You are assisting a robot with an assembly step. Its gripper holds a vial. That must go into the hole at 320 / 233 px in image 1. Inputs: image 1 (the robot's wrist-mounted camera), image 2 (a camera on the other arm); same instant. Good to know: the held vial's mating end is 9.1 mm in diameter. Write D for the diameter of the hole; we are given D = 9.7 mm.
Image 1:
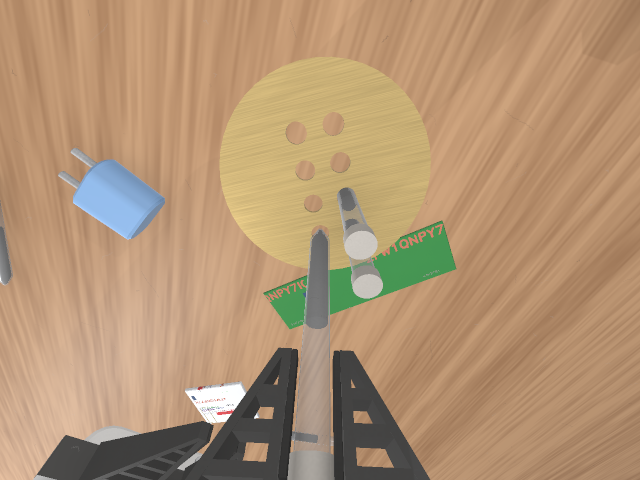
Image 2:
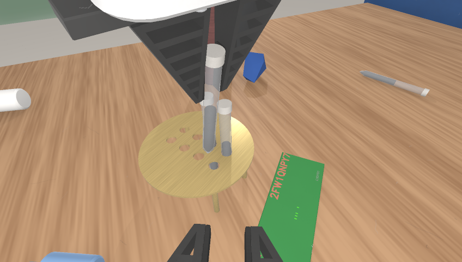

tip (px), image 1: (320, 230)
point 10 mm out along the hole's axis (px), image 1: (320, 241)
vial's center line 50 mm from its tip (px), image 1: (316, 318)
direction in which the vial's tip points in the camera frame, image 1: [0.03, -0.66, 0.75]
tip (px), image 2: (208, 152)
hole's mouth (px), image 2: (214, 164)
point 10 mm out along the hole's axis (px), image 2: (213, 157)
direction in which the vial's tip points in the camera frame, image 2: [-0.11, 0.57, 0.81]
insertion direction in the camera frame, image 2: [0.02, 0.72, 0.69]
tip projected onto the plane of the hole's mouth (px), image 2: (209, 160)
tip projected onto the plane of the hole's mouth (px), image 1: (320, 222)

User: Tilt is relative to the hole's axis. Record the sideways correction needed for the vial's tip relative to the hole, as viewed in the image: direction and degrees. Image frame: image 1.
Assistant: Left, 2°

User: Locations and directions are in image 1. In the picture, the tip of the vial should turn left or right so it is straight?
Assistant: left

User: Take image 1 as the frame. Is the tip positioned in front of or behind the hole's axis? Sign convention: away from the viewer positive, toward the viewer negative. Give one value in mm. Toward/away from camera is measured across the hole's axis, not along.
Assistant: -7

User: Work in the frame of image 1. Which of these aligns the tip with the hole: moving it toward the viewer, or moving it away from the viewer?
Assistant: away

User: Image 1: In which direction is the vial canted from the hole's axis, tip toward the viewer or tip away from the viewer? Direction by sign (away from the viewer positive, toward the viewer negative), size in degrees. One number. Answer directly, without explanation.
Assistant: -13

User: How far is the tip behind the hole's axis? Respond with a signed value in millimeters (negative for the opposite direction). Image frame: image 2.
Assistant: +6
